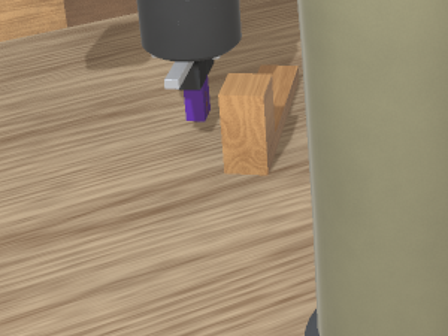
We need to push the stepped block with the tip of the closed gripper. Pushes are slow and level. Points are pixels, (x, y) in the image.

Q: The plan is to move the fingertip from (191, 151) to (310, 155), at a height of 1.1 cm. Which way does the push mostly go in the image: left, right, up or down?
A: right

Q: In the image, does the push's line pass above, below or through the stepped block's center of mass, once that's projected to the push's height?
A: Below it

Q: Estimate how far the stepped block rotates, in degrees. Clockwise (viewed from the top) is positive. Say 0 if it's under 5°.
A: -48
